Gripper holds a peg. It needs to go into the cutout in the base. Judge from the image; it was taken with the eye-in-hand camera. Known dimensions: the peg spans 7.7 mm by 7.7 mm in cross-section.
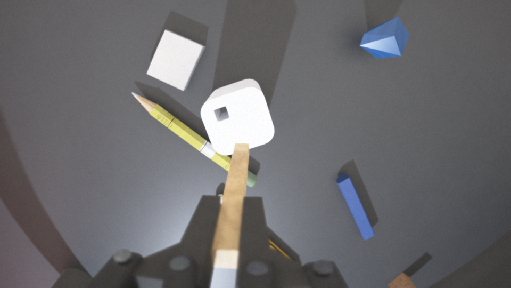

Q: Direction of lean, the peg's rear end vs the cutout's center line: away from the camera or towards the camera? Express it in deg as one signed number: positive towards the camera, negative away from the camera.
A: -3

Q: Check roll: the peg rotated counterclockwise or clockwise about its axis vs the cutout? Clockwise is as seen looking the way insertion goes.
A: Clockwise

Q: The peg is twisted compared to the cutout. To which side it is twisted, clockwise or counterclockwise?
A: Clockwise

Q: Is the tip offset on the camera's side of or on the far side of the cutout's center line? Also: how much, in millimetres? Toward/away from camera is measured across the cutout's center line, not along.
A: Far side, 12.5 mm

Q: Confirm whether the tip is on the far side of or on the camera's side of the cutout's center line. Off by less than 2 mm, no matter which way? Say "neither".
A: Far side

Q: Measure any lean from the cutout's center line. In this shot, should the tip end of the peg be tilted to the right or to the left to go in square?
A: It should be tilted to the left.

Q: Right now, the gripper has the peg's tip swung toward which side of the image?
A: Right
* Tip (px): (241, 149)
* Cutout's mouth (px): (221, 114)
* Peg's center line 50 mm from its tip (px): (234, 202)
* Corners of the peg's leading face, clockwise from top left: (234, 142), (249, 143), (249, 156), (235, 155)
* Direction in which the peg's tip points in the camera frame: [0.02, -0.36, 0.93]
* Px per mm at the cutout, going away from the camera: 1.6
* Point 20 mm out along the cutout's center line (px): (218, 122)

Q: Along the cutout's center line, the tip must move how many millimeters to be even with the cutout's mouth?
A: Can't tell exactly when looking along the axis: roughly 18 to 35 mm. A look from the side would settle it.
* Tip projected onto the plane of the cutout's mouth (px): (242, 137)
